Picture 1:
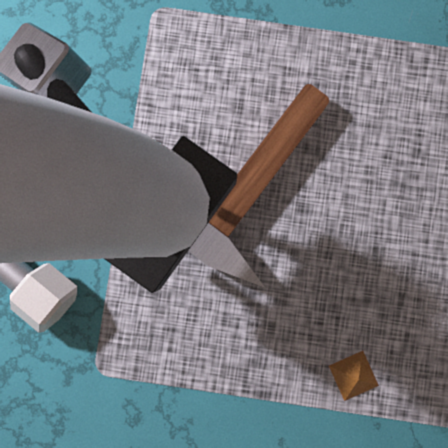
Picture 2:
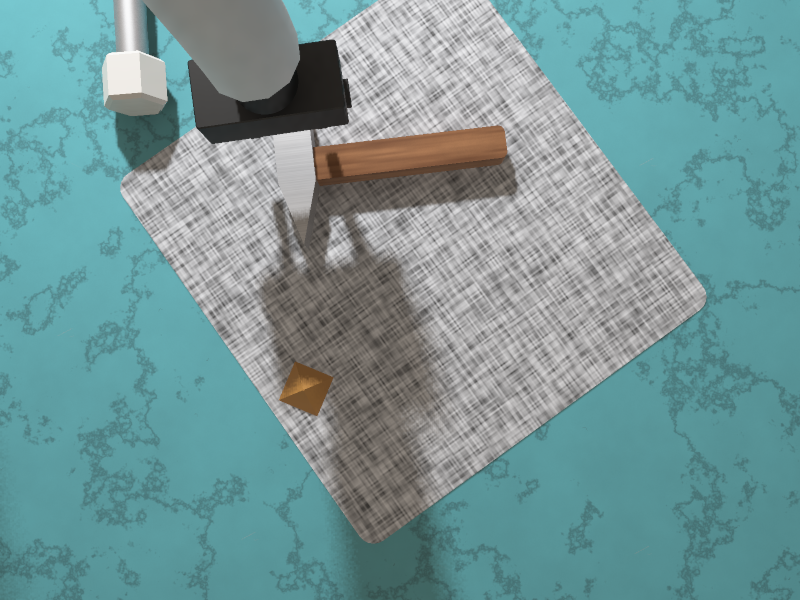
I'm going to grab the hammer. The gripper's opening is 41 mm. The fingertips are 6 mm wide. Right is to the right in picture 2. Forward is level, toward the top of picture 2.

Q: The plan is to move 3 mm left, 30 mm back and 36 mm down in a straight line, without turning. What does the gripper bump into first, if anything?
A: The hammer
